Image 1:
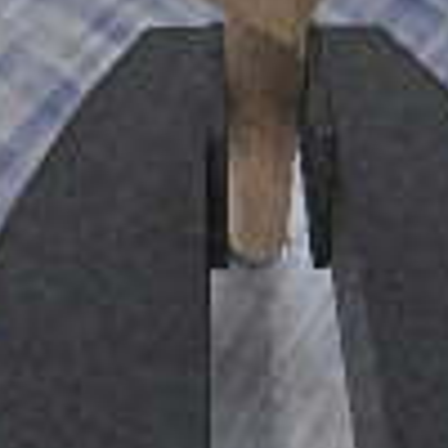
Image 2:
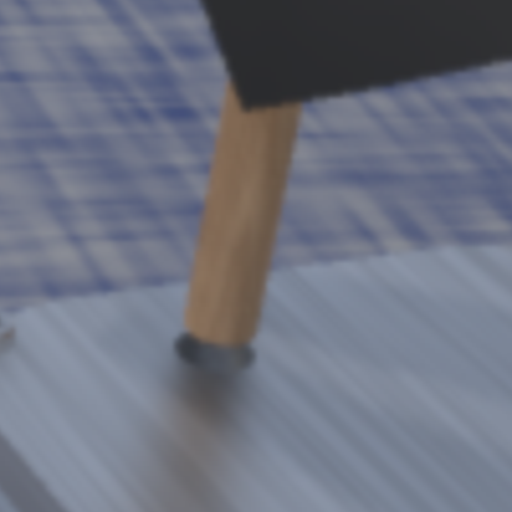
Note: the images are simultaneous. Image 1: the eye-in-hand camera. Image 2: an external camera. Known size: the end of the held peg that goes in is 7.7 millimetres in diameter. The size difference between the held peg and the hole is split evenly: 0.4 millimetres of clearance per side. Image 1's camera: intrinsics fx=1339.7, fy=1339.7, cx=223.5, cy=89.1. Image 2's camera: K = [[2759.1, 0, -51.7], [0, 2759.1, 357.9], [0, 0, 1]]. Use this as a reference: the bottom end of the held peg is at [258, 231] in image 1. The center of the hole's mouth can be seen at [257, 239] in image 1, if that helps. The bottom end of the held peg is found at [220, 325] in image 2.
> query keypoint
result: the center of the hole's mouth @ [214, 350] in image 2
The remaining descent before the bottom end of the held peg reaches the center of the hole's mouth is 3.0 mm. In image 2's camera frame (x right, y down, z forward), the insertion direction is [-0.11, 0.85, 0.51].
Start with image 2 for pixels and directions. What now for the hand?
It's lined up and straight, so slide it straight in.
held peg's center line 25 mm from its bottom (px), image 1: [261, 146]
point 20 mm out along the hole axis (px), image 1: [259, 175]
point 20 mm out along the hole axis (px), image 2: [247, 178]
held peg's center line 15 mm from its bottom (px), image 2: [245, 196]
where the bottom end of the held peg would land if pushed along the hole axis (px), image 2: [215, 350]
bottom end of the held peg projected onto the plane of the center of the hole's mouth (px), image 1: [257, 240]
